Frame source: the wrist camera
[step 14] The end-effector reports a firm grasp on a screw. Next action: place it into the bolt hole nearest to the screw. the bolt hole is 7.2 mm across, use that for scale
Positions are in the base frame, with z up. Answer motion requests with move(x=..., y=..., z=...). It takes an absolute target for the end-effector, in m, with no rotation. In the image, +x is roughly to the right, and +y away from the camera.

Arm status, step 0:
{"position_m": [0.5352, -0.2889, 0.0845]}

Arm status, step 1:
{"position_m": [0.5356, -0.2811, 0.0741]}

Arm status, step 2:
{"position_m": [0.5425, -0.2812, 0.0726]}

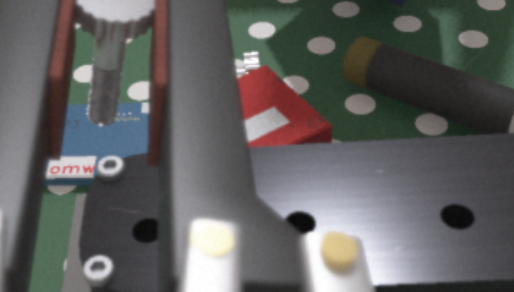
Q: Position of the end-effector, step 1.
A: [0.5356, -0.2811, 0.0741]
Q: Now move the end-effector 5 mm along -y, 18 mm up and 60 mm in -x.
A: move(x=0.4825, y=-0.2862, z=0.0906)
